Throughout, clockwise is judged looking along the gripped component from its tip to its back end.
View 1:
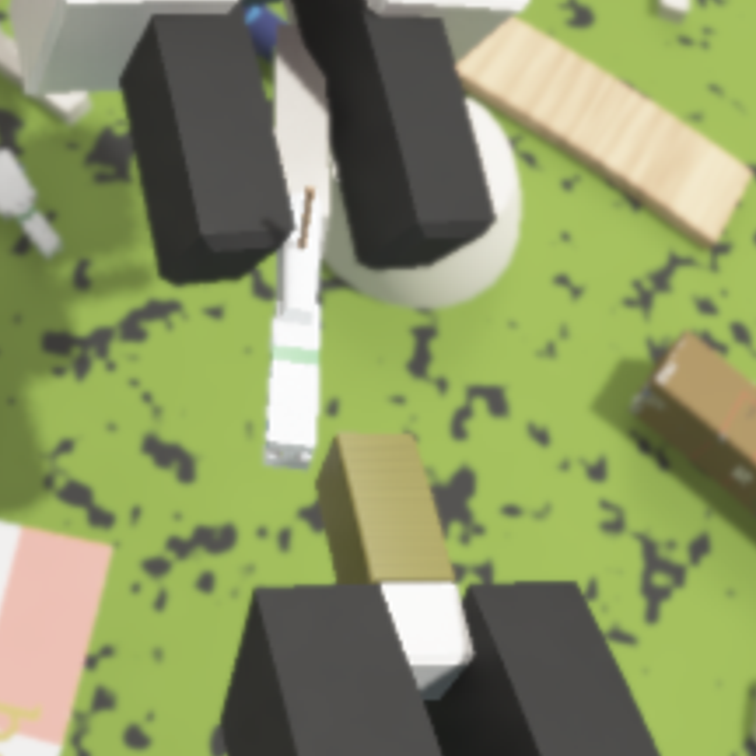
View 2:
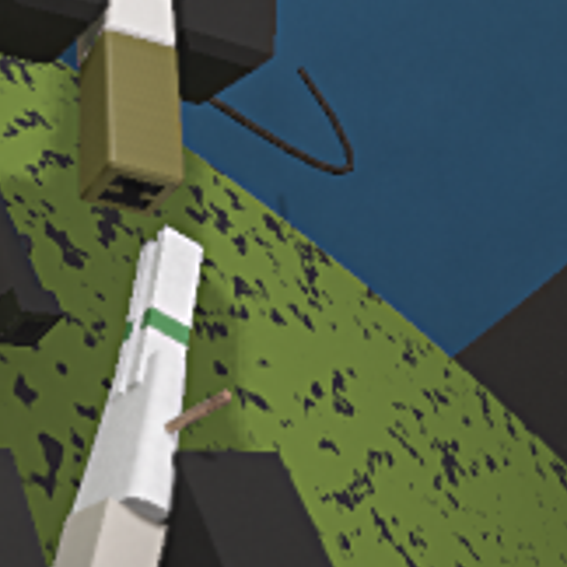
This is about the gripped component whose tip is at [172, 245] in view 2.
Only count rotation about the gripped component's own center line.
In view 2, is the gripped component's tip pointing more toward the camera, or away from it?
Away
